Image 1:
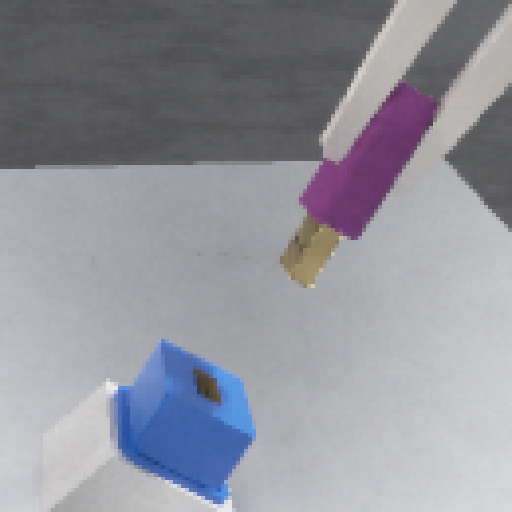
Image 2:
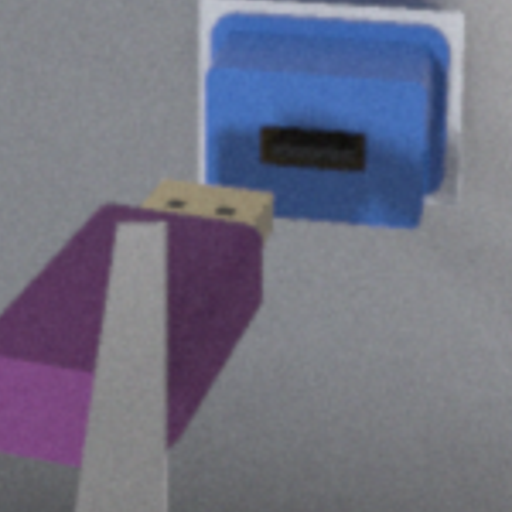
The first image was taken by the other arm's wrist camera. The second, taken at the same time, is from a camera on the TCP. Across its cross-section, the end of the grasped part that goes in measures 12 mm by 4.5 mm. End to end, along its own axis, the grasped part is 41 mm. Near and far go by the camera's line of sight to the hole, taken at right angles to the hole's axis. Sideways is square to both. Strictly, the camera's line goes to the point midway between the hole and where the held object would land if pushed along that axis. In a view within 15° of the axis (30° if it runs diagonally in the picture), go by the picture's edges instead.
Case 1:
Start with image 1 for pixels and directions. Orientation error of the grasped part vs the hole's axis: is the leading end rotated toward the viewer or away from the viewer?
toward

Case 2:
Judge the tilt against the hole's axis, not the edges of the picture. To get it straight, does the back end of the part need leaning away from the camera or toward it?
Toward the camera

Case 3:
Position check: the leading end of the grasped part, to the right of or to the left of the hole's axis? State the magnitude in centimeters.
0.2 cm right

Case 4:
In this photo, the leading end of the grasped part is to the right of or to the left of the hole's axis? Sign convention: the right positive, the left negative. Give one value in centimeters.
0.2

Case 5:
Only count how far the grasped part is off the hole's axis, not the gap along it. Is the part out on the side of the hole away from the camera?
Yes

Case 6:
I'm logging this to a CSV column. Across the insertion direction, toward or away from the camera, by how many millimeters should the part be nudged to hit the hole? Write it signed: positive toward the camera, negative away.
8

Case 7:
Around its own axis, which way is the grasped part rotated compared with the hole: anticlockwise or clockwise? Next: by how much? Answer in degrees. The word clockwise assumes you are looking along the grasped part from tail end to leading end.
0°

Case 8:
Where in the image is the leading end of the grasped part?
(293, 275)

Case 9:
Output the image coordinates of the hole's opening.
(206, 386)

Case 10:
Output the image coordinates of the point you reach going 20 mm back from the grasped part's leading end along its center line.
(349, 185)

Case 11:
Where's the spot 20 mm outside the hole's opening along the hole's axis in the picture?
(261, 301)

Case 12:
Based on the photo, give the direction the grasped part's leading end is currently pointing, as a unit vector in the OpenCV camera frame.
[-0.48, 0.85, 0.21]

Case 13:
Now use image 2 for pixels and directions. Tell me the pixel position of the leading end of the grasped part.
(217, 205)

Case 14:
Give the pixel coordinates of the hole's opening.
(312, 148)

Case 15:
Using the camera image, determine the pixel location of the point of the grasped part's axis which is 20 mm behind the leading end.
(151, 293)

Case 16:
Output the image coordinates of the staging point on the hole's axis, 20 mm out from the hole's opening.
(287, 225)

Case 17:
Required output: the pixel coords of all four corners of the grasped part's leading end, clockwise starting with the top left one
(163, 177), (273, 192), (273, 233), (163, 217)

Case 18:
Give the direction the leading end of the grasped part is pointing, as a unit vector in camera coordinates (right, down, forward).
[0.29, -0.21, 0.93]

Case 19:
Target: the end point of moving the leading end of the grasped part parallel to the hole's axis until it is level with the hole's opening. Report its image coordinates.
(258, 110)

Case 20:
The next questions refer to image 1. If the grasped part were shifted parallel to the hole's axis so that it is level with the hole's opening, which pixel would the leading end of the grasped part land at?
(223, 382)

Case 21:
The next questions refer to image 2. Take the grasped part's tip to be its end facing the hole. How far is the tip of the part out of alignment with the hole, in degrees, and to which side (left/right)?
7 degrees, right

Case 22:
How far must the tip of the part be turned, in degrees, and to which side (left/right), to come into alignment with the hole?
7 degrees, left

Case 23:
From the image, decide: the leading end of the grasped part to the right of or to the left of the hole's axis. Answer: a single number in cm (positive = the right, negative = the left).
-0.8

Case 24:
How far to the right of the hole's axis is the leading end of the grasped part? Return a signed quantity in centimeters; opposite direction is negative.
-0.8
